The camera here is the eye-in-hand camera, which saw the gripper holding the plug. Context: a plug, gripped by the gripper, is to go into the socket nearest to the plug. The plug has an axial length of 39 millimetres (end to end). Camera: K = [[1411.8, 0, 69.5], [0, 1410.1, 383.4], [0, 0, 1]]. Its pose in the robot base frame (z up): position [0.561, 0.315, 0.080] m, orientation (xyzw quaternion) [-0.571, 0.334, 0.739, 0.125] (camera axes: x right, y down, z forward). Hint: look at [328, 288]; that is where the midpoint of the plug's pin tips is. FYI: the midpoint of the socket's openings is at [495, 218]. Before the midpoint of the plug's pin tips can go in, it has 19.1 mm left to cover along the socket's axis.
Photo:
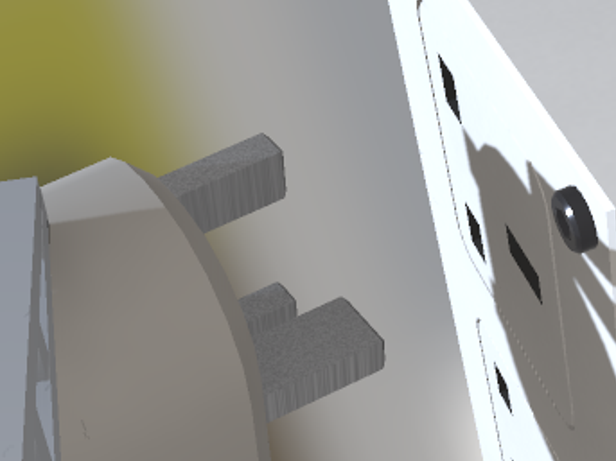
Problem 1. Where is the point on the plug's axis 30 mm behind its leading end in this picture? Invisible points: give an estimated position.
[78, 402]
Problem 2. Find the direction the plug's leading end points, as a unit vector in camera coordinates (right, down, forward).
[0.90, -0.41, 0.15]
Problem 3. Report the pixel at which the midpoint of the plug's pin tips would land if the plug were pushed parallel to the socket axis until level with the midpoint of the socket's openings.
[499, 224]
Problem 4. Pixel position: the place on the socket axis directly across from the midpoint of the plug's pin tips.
[325, 282]
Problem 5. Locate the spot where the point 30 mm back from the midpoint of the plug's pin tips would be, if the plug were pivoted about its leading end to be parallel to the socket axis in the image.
[70, 386]
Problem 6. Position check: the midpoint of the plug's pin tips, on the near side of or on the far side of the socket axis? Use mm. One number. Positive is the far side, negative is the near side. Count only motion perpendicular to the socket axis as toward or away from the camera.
-0.7
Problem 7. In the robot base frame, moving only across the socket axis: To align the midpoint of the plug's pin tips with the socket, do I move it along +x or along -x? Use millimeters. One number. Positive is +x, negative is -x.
0.0
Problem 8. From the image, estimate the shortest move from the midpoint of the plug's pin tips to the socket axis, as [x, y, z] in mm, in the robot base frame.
[0.0, 1.0, 0.0]
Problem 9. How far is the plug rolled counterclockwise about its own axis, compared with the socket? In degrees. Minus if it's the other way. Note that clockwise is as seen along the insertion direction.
-1
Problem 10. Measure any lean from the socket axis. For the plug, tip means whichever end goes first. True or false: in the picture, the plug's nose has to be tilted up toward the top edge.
False
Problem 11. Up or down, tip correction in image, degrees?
Down 4°
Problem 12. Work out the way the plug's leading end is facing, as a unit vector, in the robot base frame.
[-0.17, 0.23, -0.96]
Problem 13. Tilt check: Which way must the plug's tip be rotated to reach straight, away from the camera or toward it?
The tip must be rotated 16° toward the camera.
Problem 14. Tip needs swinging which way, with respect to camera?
Toward the camera.
